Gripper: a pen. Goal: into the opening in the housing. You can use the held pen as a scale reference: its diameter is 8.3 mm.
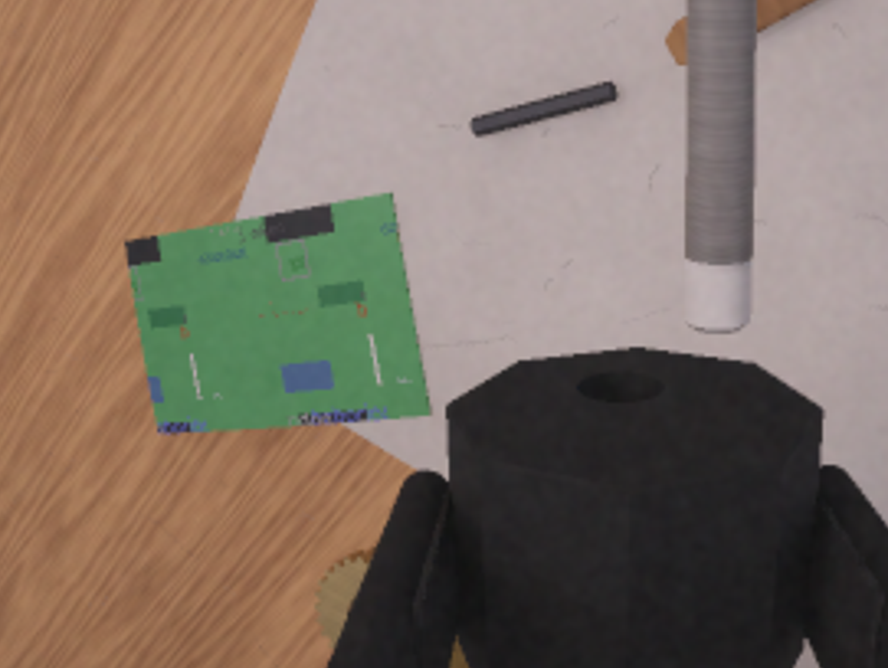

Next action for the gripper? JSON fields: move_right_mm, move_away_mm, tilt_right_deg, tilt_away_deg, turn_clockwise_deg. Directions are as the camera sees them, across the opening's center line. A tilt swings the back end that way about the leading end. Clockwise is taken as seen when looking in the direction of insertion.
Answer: {"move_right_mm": -11.3, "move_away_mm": -11.9, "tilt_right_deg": 0, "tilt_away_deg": 0, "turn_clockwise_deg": 0}
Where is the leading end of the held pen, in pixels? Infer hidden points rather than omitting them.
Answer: [717, 326]
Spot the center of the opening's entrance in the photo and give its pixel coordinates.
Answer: [620, 386]
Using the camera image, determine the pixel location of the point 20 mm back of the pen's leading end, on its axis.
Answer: [720, 166]
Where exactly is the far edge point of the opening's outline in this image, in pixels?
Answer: [622, 371]
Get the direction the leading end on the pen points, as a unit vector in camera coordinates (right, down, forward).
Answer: [0.01, 0.99, 0.10]
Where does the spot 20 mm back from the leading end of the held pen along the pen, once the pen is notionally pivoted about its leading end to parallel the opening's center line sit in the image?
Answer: [720, 166]
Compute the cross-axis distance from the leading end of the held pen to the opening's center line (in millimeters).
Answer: 16.4 mm
